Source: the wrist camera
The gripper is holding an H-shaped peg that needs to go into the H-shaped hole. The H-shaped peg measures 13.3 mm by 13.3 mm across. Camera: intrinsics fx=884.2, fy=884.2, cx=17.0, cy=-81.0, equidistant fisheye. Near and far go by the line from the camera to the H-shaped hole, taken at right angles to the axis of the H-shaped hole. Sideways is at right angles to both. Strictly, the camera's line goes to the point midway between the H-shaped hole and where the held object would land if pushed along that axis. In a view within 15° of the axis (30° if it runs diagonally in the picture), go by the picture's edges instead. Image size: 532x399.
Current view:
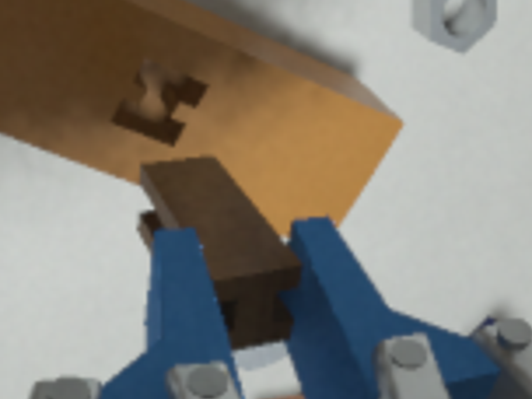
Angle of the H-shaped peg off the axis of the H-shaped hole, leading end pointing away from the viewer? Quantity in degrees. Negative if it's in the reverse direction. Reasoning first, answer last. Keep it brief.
Leading end at [175, 193]
30 mm back along its center line: [238, 287]
If it were straight, that would be at [225, 297]
The difference has a component of 2.3 px toward the viewer
At about 4.98 px/mm, that's 2.3 / 4.98 = 0.5 mm
Its tail end leans asin(0.5 / 30) = 1° that way, so its leading end points away from the viewer
=> 1
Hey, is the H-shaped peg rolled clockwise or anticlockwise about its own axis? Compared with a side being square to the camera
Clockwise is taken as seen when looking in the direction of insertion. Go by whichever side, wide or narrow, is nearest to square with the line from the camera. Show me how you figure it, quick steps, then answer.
Across its leading end, its midline runs from [138, 197] to [211, 188]
Square to the camera, that would run from [143, 214] to [207, 172]
So it's rolled about 31° clockwise
=> Clockwise
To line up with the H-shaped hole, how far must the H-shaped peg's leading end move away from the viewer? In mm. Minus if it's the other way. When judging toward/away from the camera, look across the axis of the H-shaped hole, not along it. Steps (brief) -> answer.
Leading end at [175, 193], H-shaped hole at [159, 103]
Gap along the axis ≈ 27.8 mm
Pushed straight in, it lands at [141, 122]
Its miss has a component of 7.9 px away from the viewer
Scale that way ≈ 4.32 px/mm
Offset = 7.9 / 4.32 = 1.8 mm
=> -1.8
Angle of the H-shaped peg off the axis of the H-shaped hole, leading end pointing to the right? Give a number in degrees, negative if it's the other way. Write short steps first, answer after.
Leading end at [175, 193]
30 mm back along its center line: [238, 287]
If it were straight, that would be at [225, 297]
The difference has a component of 15.6 px to the right
At about 7.0 px/mm, that's 15.6 / 7.0 = 2.2 mm
Its tail end leans asin(2.2 / 30) = 4° that way, so its leading end points to the left
=> -4
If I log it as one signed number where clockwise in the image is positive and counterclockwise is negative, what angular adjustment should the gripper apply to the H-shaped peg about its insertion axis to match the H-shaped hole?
27°
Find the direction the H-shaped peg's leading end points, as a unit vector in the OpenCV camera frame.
[-0.15, -0.19, 0.97]
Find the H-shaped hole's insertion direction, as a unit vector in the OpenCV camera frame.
[-0.09, -0.23, 0.97]
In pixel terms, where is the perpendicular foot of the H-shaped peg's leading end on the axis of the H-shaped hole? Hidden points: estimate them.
[197, 172]
